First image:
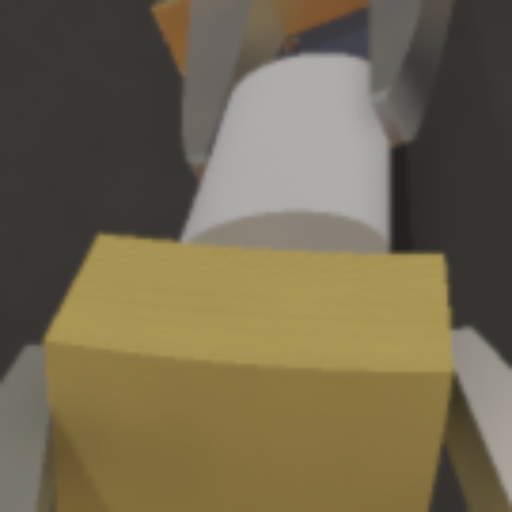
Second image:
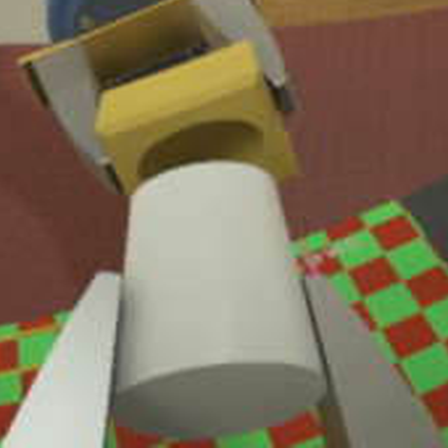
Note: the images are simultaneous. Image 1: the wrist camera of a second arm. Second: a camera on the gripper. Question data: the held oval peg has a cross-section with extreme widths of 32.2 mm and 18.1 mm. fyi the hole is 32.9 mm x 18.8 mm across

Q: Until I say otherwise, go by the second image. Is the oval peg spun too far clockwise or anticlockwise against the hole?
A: clockwise

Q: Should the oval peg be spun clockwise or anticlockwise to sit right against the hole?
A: anticlockwise

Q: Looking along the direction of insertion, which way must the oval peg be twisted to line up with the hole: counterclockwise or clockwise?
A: counterclockwise

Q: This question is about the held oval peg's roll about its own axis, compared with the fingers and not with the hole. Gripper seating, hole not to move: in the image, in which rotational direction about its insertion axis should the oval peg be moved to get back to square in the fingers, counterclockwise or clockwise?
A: Clockwise

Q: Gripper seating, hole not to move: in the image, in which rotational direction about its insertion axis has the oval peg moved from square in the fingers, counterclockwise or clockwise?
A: Counterclockwise

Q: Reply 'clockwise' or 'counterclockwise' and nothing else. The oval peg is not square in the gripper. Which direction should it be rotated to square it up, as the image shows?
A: clockwise
